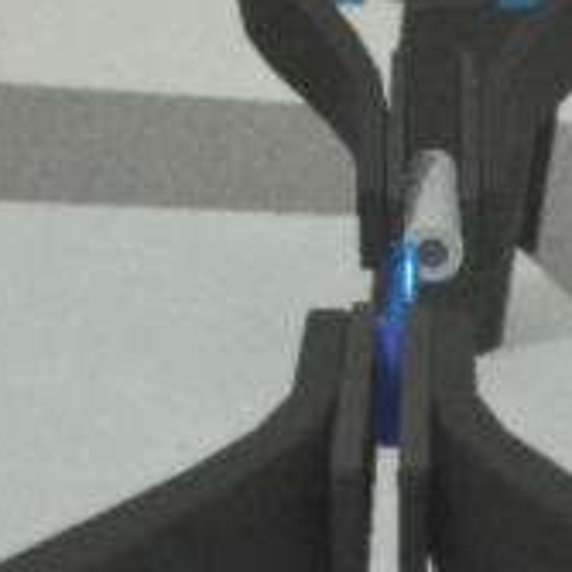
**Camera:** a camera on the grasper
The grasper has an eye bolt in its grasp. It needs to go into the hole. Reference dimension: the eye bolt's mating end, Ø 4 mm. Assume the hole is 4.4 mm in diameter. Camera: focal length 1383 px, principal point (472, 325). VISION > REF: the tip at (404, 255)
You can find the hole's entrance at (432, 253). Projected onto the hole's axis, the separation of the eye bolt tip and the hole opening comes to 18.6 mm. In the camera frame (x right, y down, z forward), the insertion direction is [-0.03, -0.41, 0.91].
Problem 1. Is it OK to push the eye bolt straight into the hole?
Not yet. Shift the eye bolt 4 mm to the right and 7 mm away from the viewer. Then guide it straight in.
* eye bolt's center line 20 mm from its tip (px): (396, 325)
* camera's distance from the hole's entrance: 18.3 cm
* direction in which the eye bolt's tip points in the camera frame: [-0.01, -0.41, 0.91]
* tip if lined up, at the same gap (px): (433, 309)
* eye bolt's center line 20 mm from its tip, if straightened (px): (400, 325)
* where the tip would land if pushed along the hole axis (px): (406, 203)
